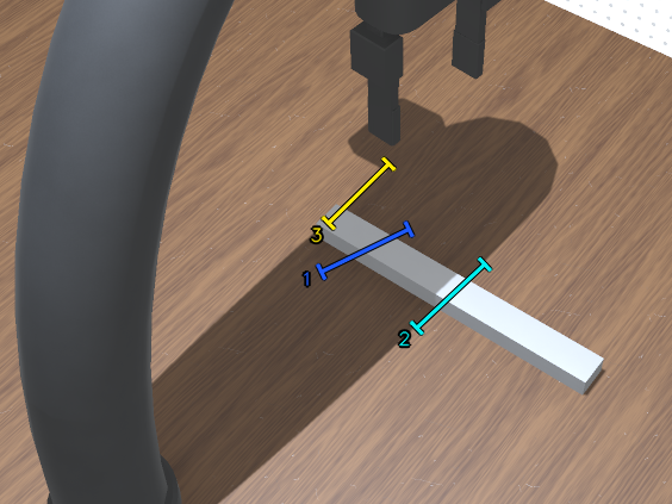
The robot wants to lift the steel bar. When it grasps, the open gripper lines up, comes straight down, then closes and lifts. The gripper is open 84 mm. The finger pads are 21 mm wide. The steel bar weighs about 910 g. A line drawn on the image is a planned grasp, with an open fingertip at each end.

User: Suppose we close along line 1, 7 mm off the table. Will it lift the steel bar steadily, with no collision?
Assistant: No
